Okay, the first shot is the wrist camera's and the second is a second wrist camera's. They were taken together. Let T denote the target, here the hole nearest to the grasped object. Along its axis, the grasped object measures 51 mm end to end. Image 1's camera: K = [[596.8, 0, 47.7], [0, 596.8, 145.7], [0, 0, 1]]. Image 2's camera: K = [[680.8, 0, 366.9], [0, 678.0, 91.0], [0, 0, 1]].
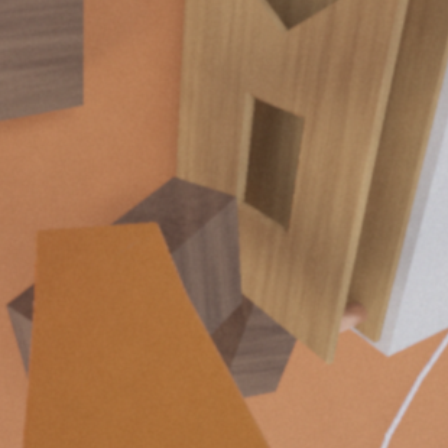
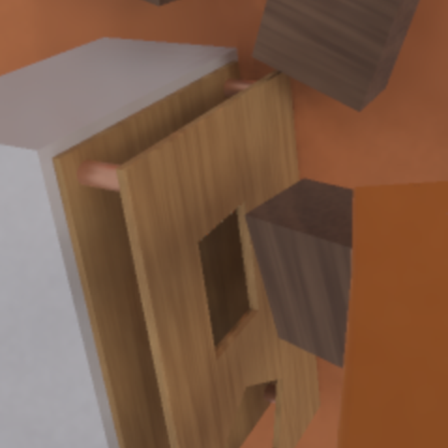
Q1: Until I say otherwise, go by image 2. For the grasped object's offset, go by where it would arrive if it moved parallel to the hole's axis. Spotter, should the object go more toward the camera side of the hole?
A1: No
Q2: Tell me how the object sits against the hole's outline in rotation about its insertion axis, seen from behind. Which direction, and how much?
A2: Counterclockwise, 3 degrees
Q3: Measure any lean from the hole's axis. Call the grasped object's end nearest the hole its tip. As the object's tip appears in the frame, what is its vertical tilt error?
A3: Tip tilted up
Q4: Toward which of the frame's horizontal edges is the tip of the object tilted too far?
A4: Toward the top edge
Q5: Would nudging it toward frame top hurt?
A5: Yes
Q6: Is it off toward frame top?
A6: Yes
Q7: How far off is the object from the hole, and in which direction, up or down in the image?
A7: 7.3 mm up
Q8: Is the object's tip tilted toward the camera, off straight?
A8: No.
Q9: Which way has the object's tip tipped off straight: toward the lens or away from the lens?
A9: Away from the lens, by 19°.
